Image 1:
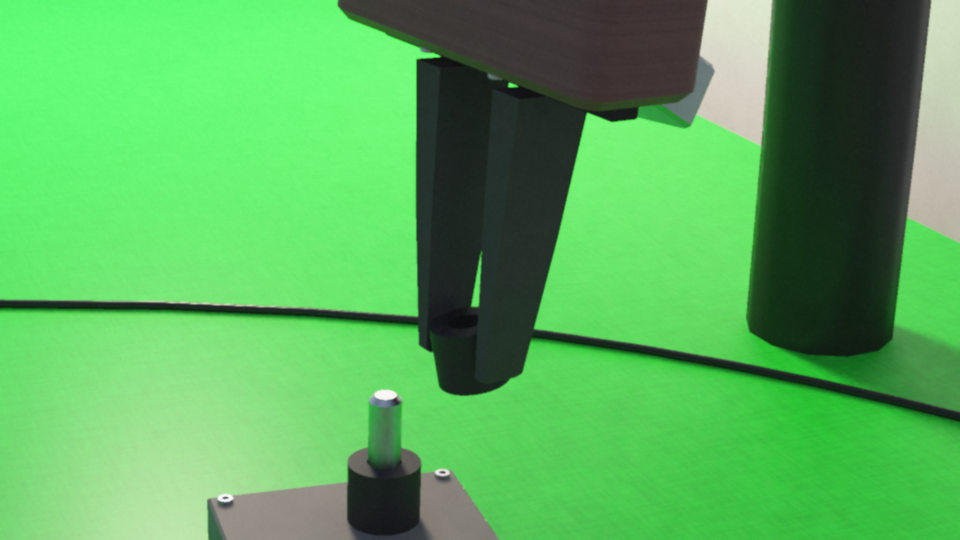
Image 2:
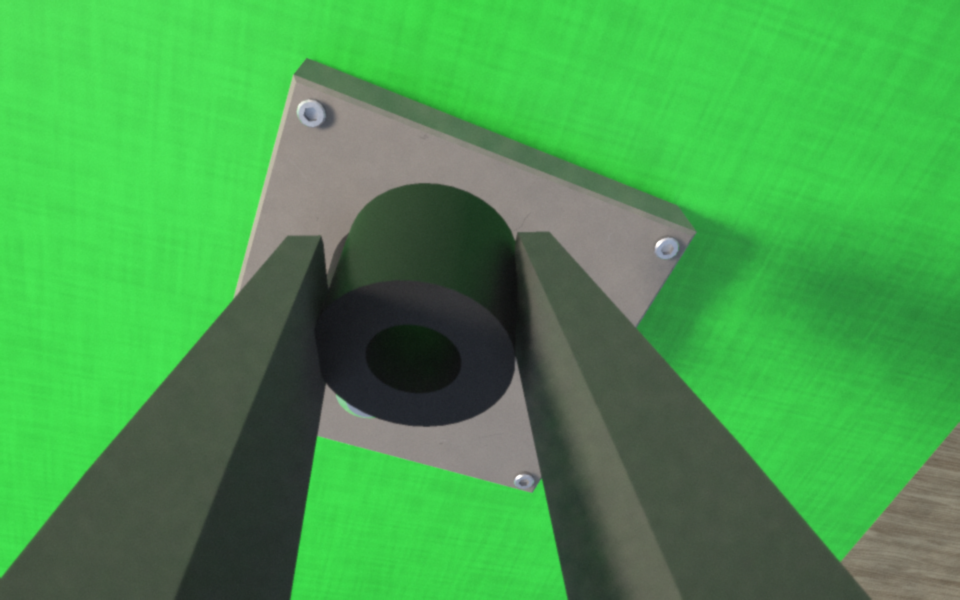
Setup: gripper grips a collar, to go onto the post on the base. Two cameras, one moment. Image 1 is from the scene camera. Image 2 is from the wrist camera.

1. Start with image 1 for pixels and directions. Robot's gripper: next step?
Tilt the collar's back end 10° right, pivoting on its leading end. Move the collar 30.1 mm left and 9.2 mm to the near side. Then push it straight on.
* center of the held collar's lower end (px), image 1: (475, 379)
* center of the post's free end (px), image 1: (385, 394)
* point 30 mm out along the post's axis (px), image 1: (387, 311)
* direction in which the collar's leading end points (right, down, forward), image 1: [0.14, 0.92, 0.36]
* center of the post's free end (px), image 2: (367, 401)
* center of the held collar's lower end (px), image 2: (432, 256)
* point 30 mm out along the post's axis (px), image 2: (345, 544)
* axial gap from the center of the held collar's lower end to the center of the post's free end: 2.3 mm
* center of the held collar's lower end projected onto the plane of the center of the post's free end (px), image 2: (433, 249)
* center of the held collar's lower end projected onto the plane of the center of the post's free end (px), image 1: (474, 386)
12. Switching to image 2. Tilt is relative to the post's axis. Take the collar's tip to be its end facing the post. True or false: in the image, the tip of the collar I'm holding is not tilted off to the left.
True
